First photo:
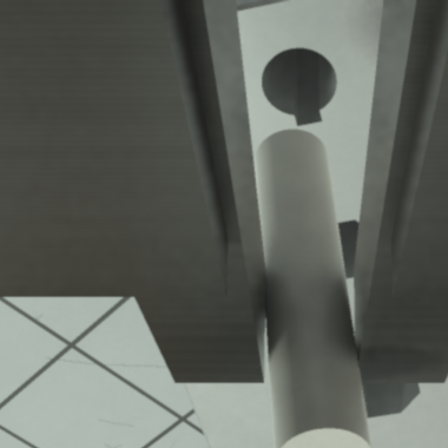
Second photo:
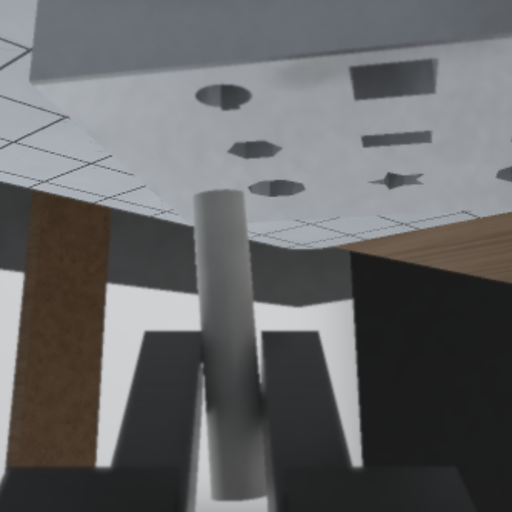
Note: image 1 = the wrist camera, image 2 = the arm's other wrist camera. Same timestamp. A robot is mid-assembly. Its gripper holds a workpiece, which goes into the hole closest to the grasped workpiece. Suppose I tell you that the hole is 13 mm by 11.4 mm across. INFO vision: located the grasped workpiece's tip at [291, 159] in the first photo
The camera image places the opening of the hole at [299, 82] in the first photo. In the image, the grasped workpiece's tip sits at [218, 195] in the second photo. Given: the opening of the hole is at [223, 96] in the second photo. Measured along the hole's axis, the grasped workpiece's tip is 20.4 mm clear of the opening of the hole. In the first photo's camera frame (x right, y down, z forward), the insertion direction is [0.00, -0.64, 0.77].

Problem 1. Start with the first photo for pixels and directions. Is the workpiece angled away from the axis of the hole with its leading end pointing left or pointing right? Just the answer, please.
left
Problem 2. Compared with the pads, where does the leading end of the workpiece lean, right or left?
left
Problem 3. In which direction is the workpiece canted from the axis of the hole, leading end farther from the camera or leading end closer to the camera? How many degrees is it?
4° closer
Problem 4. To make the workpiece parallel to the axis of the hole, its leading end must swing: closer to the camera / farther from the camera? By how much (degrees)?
4° farther
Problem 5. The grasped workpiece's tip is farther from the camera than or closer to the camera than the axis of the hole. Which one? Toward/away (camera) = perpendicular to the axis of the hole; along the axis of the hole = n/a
farther
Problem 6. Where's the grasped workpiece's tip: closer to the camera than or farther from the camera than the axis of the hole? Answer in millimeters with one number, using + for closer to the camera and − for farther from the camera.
-0.9
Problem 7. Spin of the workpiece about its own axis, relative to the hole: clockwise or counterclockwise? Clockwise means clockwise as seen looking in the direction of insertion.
clockwise
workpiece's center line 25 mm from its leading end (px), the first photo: [304, 281]
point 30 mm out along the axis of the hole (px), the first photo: [297, 193]
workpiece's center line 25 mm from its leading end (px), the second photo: [228, 329]
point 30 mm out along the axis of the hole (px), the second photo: [223, 243]
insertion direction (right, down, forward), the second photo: [0.00, -0.93, 0.35]
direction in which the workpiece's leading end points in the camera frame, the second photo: [-0.08, -0.95, 0.29]
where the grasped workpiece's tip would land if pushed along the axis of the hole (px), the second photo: [219, 97]
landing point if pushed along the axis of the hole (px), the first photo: [293, 87]
